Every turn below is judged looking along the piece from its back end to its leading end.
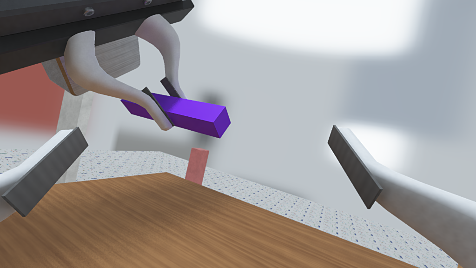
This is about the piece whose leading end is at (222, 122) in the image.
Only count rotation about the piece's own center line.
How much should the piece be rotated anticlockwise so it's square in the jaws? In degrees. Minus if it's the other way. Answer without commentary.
12

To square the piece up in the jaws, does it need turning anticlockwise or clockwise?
anticlockwise
